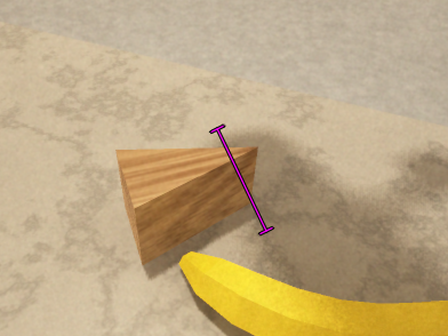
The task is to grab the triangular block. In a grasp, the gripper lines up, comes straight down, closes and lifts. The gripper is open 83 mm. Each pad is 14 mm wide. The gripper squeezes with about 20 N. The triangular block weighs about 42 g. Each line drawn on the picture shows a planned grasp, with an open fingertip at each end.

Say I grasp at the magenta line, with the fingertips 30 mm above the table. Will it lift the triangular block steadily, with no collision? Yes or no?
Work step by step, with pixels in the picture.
Open fingertips: (217, 129) and (266, 230)
Way in: clear.
The fingers overlap it by 14 mm from their tips.
Width at the pads: 10 mm
Once gripped, the pads press on it about 15° from head-on.
Weight: about 42 g
Center of mass: (173, 196), 37 mm horizontally from the middle of where it's gripped
The pads can hold that.
Answer: Yes
